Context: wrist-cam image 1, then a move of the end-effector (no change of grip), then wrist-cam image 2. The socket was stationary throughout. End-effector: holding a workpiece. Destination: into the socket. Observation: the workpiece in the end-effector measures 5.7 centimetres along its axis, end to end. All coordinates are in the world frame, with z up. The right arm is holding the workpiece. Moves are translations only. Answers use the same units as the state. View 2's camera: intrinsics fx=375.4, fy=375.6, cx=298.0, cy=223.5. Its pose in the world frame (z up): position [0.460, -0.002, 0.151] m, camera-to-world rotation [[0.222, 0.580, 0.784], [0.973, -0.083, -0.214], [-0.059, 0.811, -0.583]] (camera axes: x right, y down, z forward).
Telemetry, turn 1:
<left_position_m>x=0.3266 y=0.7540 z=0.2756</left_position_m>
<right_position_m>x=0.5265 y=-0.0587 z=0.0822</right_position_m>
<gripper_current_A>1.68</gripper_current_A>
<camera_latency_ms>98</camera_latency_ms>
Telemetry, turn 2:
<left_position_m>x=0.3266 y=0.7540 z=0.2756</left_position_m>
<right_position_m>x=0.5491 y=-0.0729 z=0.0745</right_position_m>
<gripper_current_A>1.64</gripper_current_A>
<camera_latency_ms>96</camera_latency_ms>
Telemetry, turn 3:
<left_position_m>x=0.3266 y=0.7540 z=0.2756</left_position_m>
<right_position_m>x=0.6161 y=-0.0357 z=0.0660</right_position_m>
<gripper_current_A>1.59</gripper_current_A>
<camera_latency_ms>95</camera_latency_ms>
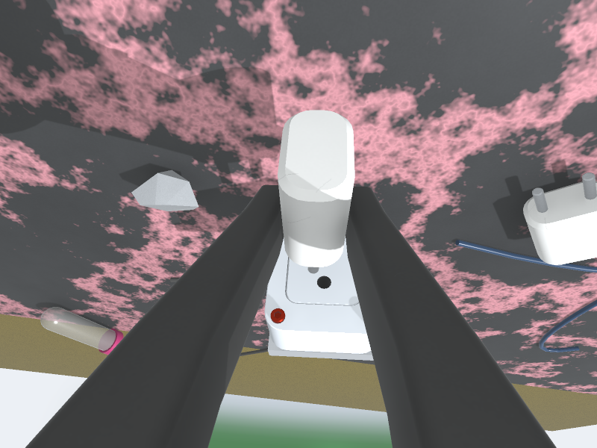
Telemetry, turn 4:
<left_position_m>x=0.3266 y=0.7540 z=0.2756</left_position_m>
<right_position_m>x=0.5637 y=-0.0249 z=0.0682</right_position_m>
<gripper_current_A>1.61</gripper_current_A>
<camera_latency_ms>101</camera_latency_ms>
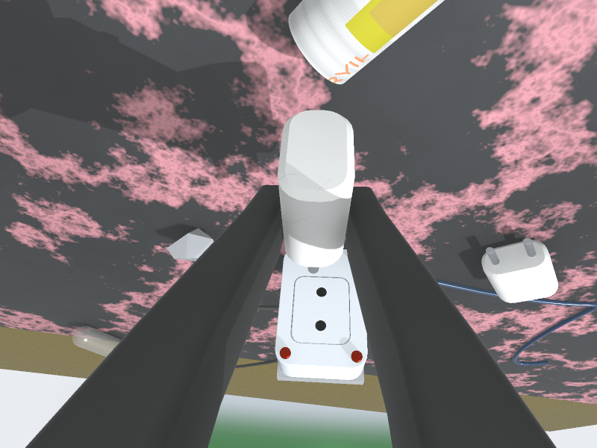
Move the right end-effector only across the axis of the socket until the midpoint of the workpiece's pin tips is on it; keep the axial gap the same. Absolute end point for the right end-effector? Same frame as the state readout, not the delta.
x=0.5643 y=-0.0215 z=0.0682
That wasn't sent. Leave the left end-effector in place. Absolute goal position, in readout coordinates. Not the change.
x=0.3266 y=0.7540 z=0.2756
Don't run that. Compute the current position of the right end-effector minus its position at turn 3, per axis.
x=-0.0524 y=0.0108 z=0.0022
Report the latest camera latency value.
101 ms
